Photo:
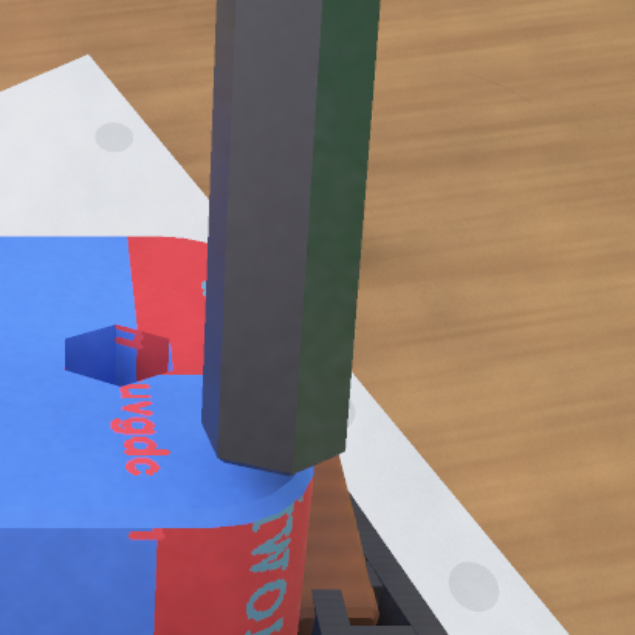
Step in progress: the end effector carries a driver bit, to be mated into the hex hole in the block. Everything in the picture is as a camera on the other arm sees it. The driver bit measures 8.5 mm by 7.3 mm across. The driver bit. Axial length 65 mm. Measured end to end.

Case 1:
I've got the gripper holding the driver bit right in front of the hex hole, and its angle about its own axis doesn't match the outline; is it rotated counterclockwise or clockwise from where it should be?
It's rotated 6° counterclockwise from where it should be.

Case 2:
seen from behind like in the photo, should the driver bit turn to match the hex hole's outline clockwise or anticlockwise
clockwise

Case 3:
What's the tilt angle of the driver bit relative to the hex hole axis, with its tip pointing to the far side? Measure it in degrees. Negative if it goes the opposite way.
-6

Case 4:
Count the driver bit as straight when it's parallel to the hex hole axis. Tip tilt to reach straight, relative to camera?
6° away from the camera.

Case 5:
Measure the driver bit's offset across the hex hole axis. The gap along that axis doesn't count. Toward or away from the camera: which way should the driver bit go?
Away from the camera

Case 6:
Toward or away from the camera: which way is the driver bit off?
Toward the camera

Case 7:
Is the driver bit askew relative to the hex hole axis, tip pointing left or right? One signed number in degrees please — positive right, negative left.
1

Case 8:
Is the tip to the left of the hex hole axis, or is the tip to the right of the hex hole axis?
right

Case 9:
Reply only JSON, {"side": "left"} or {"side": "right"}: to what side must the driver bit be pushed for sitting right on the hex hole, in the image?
{"side": "left"}

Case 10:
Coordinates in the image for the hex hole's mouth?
[118, 354]

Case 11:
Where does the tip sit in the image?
[271, 444]

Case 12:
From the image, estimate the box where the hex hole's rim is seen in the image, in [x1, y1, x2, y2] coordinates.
[64, 326, 173, 384]

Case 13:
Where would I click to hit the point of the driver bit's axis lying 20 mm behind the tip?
[290, 103]

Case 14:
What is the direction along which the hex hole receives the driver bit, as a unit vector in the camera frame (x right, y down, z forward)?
[0.00, 0.92, 0.40]

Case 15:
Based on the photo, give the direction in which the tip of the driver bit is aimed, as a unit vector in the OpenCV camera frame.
[0.00, 0.96, 0.29]

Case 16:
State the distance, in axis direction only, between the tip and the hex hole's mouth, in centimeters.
0.30 cm

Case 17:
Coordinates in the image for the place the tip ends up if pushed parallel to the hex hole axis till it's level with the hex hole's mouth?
[267, 486]

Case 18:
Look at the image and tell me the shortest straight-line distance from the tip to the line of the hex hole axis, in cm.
1.75 cm
